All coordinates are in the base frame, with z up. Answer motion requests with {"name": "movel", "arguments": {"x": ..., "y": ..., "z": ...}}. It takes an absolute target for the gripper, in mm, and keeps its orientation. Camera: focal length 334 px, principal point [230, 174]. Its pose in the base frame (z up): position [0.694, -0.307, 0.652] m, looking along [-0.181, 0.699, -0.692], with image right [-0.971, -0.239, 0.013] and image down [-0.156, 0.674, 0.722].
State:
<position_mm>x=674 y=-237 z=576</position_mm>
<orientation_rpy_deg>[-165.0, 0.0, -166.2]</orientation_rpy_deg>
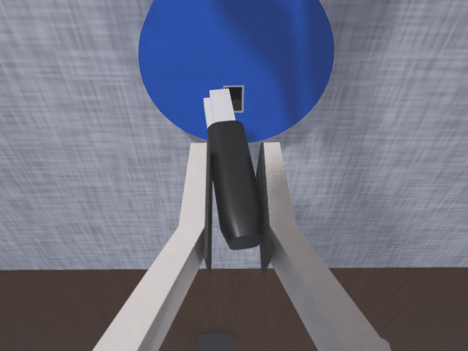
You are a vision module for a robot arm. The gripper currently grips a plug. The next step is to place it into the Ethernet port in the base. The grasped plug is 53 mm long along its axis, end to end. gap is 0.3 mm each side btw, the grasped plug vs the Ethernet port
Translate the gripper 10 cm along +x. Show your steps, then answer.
Now at x=674 y=-237 z=576
Move by x=100 y=0 z=0
x: 674 + 100 = 774
y: -237 + 0 = -237
z: 576 + 0 = 576
Final answer: {"name": "movel", "arguments": {"x": 774, "y": -237, "z": 576}}
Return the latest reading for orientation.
[-165.0, 0.0, -166.2]
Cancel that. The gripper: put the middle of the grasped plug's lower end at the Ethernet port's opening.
{"name": "movel", "arguments": {"x": 665, "y": -223, "z": 550}}
